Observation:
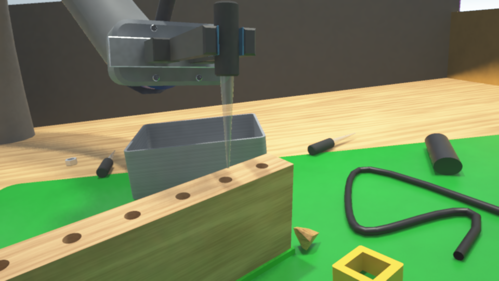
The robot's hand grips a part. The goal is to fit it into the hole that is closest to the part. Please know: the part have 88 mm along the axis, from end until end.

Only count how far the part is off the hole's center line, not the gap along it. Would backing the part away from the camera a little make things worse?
No
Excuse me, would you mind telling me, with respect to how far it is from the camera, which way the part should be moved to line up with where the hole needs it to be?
Farther from the camera
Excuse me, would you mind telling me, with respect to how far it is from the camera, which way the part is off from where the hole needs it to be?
Too near the camera
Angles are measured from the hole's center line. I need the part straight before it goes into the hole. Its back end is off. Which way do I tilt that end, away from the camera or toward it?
Toward the camera.
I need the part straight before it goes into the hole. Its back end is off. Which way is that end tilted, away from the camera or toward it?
Away from the camera.
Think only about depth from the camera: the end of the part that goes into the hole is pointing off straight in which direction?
Toward the camera
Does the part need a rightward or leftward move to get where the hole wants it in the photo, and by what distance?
Leftward, 1.8 mm
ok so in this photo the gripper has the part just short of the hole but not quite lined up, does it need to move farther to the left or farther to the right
farther to the left
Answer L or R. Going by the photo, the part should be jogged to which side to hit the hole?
L
